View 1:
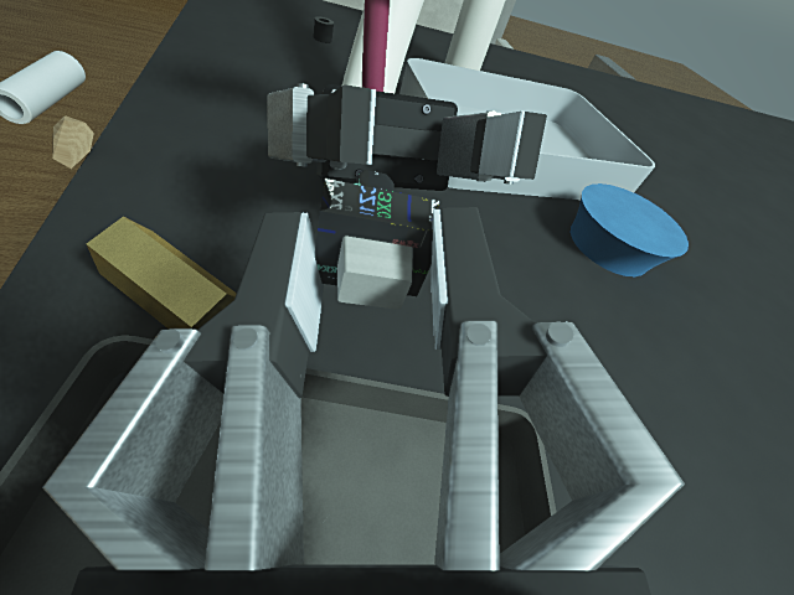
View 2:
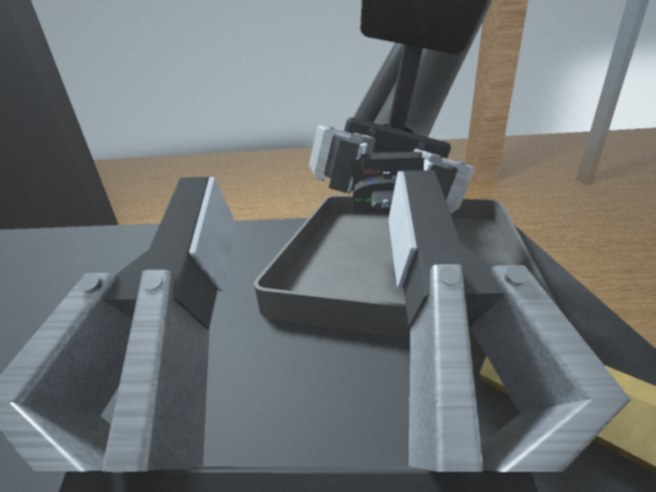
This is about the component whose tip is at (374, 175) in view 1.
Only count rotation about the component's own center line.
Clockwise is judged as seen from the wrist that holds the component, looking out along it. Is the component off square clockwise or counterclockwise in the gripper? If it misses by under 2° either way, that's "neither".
clockwise

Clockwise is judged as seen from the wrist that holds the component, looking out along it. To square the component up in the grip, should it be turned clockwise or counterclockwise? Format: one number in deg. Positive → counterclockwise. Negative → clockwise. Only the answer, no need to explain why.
16

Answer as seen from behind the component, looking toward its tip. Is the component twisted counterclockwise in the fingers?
no

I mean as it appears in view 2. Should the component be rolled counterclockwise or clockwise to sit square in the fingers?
clockwise
